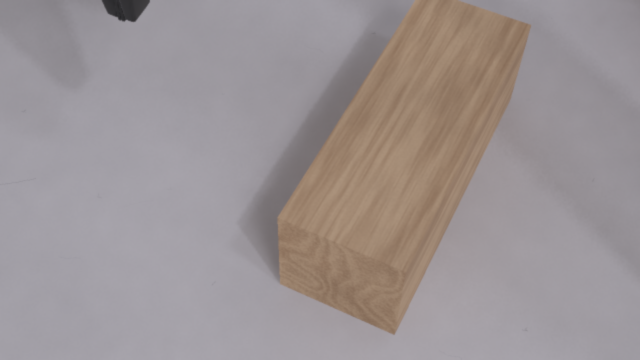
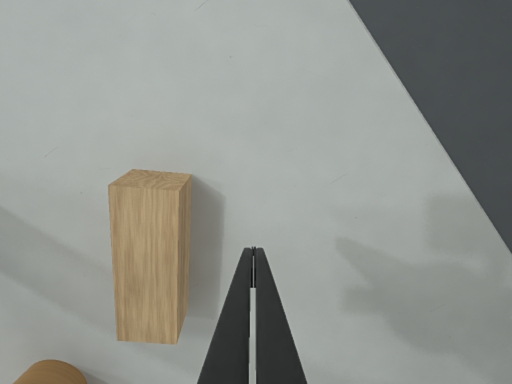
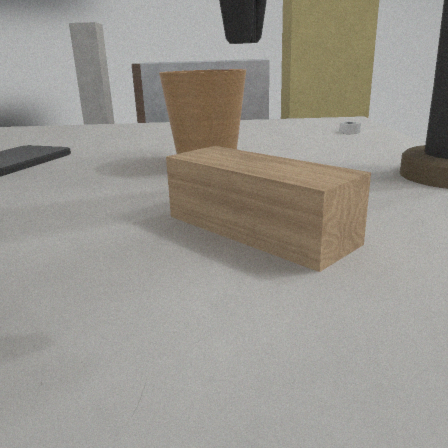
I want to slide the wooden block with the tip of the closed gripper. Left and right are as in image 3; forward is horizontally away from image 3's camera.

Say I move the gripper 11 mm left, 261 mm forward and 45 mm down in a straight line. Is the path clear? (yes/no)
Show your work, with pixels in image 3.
Path of the gripper's tip: (243, 43) to (221, 102)
Height above the table: 109 mm to 64 mm
After 236 mm, a finger hits the cup at (219, 71).
Answer: no
